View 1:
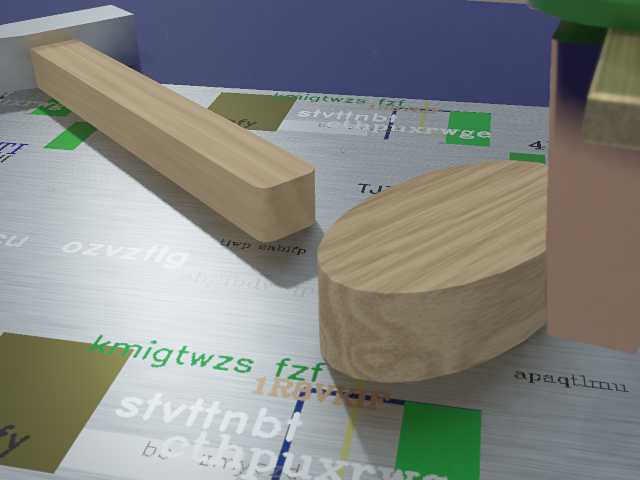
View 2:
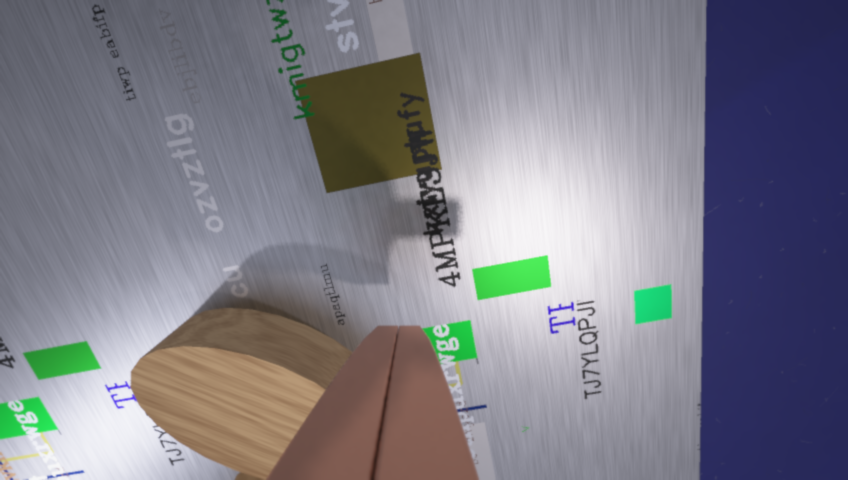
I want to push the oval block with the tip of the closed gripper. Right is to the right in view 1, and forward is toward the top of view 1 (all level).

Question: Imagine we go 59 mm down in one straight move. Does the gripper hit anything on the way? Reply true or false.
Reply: true
